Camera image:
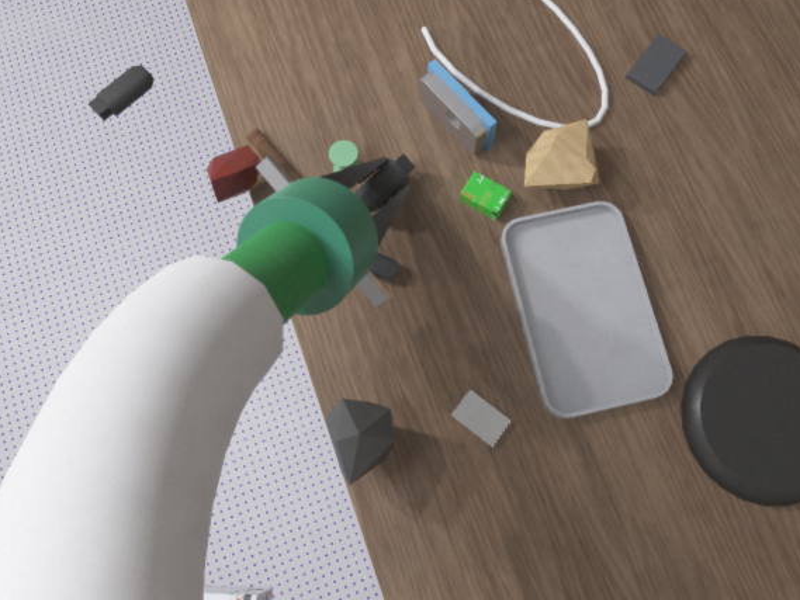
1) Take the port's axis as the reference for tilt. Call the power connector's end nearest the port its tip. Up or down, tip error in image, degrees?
Up 5°
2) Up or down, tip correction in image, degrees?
Down 5°
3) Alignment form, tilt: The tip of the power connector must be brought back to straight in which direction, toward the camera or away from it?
The tip must be brought back 7° toward the camera.
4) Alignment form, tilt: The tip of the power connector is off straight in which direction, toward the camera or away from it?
The tip is off straight by 7° away from the camera.
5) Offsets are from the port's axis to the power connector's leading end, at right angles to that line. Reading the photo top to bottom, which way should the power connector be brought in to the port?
Toward the top
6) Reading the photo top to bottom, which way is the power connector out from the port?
Toward the bottom
